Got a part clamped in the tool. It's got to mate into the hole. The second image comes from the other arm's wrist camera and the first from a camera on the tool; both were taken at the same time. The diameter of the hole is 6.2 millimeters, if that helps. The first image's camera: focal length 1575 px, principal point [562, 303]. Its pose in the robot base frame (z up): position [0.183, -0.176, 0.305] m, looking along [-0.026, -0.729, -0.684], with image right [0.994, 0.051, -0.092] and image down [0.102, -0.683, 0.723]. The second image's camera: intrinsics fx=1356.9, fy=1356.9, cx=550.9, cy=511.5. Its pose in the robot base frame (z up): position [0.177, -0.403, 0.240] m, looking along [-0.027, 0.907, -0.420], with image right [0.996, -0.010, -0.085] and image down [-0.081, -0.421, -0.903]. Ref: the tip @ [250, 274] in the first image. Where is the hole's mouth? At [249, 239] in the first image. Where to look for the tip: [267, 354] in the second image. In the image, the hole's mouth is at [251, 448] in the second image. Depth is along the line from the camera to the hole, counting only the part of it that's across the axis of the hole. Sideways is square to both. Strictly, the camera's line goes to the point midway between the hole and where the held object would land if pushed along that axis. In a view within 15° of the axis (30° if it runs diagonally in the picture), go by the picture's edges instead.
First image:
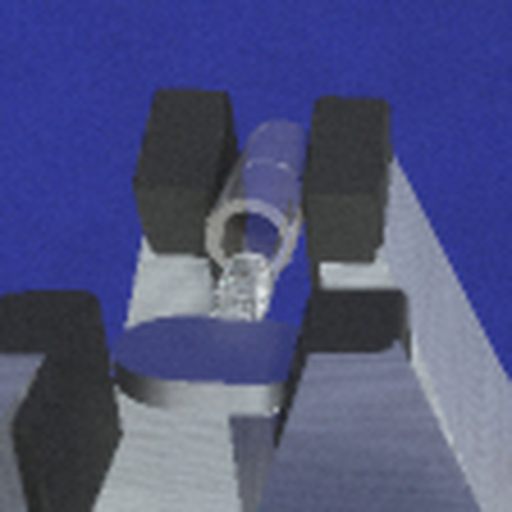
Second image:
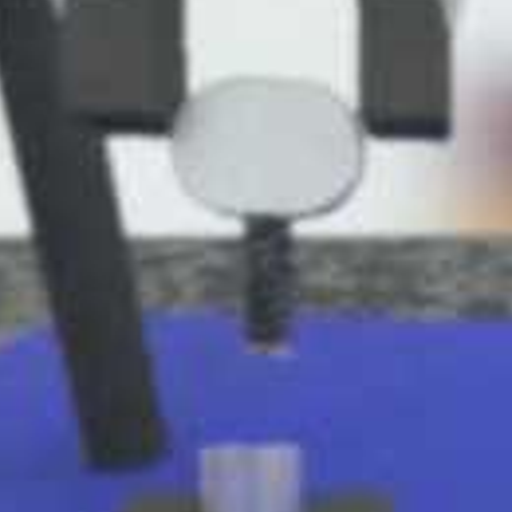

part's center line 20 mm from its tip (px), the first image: [215, 373]
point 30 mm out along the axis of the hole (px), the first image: [190, 386]
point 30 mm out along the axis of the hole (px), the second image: [246, 113]
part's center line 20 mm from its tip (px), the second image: [268, 130]
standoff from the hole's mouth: 8.6 mm
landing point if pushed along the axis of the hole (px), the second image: [268, 448]
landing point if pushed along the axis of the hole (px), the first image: [264, 238]
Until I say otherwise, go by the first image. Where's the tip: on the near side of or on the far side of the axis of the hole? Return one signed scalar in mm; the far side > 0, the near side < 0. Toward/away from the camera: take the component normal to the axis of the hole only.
-0.7
